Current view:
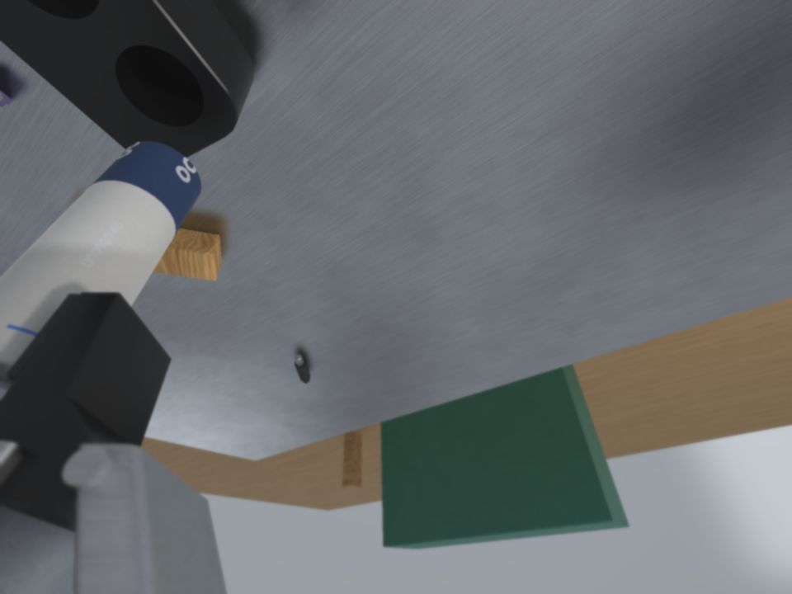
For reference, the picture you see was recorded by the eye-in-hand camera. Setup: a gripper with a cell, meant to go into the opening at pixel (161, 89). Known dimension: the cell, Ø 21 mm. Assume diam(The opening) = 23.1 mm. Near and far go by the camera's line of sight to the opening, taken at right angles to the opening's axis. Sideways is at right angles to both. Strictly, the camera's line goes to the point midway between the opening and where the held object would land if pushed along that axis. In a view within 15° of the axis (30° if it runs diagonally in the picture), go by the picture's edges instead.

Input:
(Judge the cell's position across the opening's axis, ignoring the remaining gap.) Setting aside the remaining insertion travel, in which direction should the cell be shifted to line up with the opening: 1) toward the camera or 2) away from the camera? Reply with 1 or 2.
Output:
1
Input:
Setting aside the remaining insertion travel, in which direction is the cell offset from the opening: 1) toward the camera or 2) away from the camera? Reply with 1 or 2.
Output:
2
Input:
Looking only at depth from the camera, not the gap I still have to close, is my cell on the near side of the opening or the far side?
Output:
It's on the far side.
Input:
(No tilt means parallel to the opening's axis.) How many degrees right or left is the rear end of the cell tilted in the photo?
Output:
5.6° left.
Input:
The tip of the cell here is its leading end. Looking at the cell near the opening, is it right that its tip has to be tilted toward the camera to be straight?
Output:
Yes
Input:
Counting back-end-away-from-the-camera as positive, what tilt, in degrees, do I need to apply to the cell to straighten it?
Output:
2.1 degrees
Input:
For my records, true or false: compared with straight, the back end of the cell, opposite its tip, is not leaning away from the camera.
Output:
True
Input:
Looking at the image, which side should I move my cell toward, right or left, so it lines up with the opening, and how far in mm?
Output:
Left, 11.0 mm
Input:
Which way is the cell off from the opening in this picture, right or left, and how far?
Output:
Right, 11.0 mm
